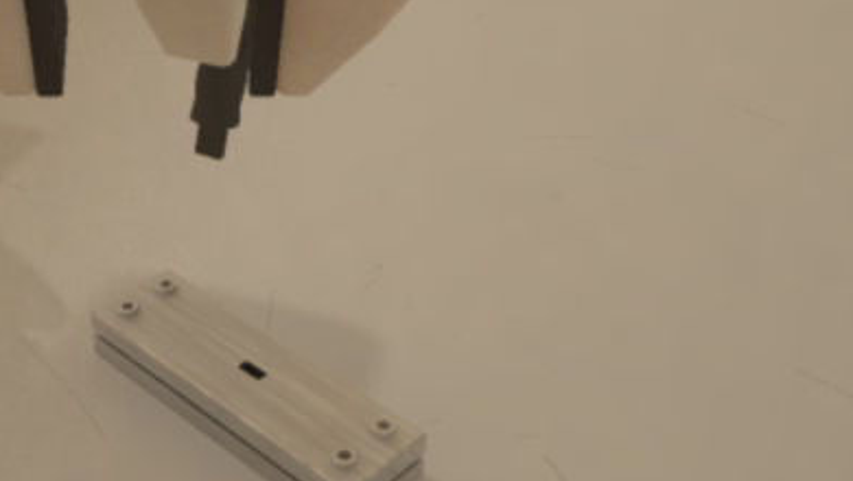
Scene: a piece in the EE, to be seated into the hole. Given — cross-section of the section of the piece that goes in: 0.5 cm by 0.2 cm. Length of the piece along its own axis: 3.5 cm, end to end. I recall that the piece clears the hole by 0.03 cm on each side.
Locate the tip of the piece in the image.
[209, 155]

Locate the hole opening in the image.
[252, 370]

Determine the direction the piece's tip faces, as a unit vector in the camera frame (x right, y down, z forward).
[-0.14, 0.92, 0.37]

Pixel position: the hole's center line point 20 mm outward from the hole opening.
[252, 283]

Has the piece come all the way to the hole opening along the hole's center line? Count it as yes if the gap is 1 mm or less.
no

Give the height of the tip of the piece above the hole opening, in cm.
4.54 cm

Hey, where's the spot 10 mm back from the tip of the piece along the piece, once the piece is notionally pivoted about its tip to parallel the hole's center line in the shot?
[207, 101]

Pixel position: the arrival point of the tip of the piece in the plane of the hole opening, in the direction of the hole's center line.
[214, 365]

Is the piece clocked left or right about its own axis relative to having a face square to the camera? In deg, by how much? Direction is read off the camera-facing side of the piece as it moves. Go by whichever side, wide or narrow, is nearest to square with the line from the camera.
Can't tell exactly from this view: probably between 30° left and 2° left. A closer look or another angle would help.

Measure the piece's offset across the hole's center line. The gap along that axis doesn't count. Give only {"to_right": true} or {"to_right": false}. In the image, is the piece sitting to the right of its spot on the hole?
{"to_right": false}

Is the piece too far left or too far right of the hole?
left

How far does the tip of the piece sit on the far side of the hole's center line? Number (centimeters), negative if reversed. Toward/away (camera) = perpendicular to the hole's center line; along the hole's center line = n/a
0.13

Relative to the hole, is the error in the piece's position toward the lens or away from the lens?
Away from the lens

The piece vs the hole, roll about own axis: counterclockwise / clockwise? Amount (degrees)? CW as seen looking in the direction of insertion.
Hard to tell from this view: somewhere between 3° counterclockwise and 31° counterclockwise. I'd look again from closer, or from another side.

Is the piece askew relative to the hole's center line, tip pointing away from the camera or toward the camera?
toward
